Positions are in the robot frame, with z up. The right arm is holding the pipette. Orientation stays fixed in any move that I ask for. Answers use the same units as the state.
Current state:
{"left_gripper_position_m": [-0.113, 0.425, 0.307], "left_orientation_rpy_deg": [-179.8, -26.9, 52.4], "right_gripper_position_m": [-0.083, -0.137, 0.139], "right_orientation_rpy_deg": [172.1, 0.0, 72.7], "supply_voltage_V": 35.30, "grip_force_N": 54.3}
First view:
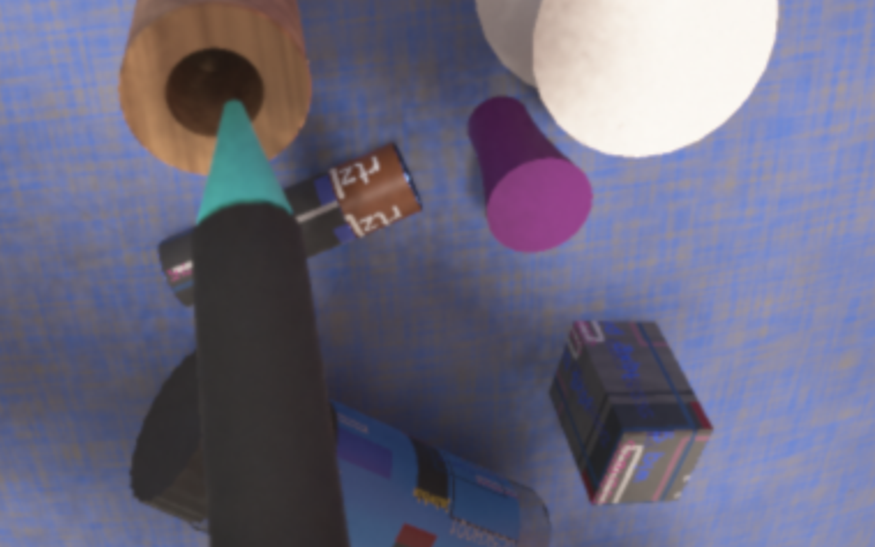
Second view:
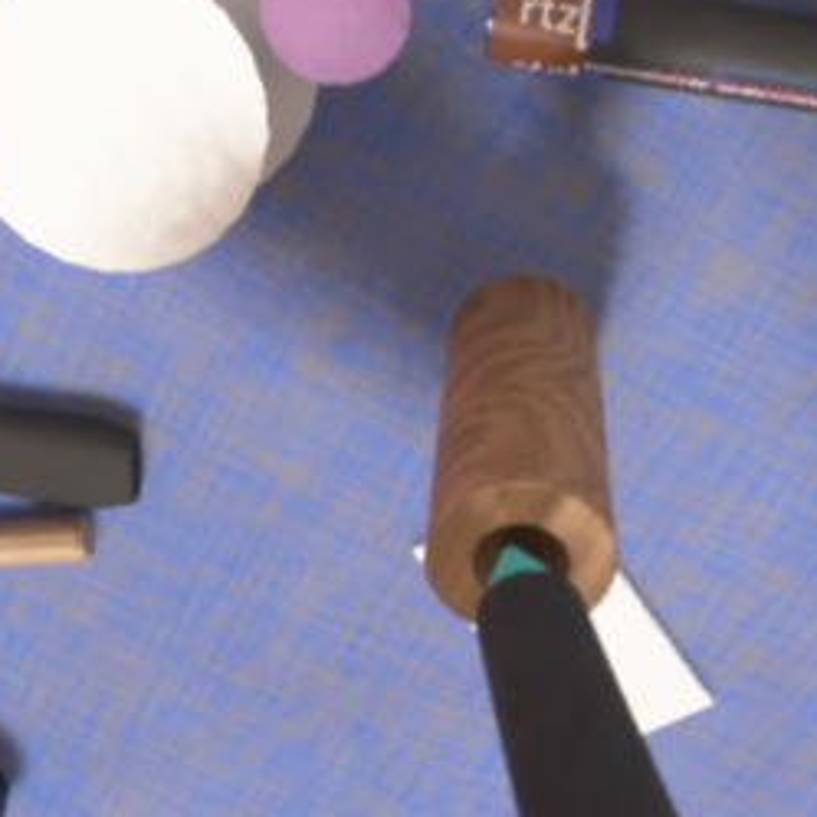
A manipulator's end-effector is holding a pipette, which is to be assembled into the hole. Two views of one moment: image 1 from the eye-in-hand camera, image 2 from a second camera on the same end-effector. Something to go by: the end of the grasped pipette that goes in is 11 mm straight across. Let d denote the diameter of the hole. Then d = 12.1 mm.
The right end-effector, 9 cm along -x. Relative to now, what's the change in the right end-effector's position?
[-0.090, 0.000, 0.000]
